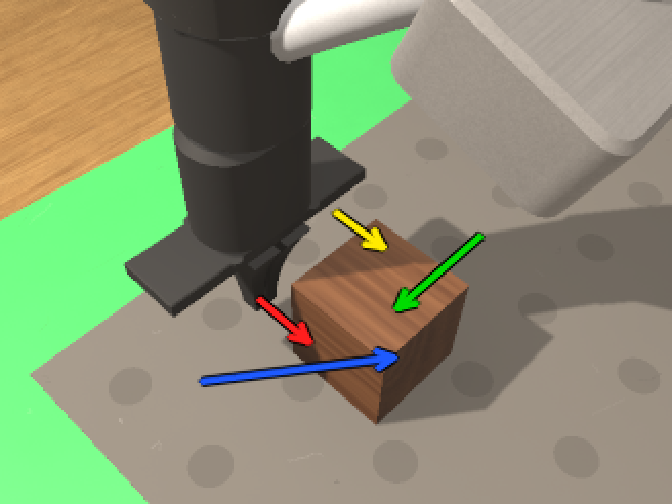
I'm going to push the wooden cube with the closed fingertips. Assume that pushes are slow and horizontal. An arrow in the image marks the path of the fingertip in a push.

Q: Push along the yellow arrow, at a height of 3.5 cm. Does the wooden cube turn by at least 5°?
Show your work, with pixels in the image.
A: The push goes from (336, 213) to (382, 247).
In the image, it goes mostly right.
The center of mass is at (375, 321). Projected to the push's height, it's at (378, 298).
The push's line passes above the center of mass.
Pushing right, above the center of mass, turns it clockwise.
Answer: Yes
